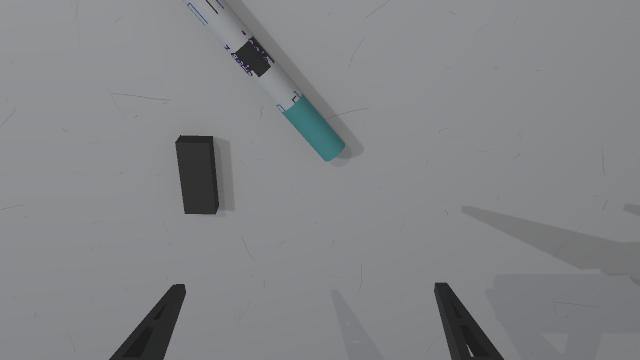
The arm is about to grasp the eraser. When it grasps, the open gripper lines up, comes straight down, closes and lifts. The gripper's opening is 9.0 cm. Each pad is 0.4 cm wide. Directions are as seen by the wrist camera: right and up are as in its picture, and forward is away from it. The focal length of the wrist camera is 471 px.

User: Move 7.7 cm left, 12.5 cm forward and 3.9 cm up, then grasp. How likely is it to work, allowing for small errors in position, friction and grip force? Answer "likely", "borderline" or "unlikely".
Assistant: likely

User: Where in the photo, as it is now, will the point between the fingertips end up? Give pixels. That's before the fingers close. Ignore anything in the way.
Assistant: [191, 179]
